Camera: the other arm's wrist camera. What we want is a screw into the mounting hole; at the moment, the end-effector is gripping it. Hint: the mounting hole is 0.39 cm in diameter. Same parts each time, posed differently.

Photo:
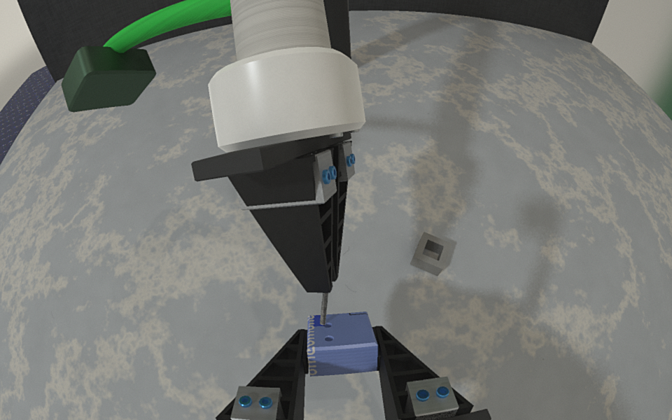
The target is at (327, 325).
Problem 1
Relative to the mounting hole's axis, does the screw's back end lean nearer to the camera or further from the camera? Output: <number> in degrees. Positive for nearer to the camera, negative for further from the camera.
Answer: -4

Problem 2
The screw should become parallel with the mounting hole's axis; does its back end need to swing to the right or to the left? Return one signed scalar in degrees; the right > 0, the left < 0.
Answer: -8

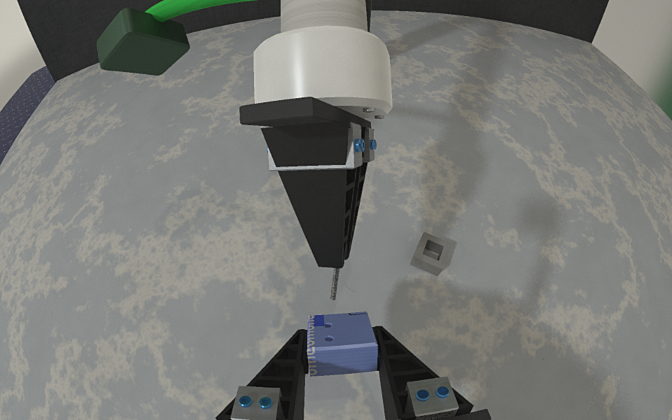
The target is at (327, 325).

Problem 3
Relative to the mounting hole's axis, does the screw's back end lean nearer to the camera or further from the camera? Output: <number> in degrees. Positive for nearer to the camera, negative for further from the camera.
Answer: +3

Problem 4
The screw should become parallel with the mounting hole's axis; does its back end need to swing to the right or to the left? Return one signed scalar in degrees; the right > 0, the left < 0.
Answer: -9
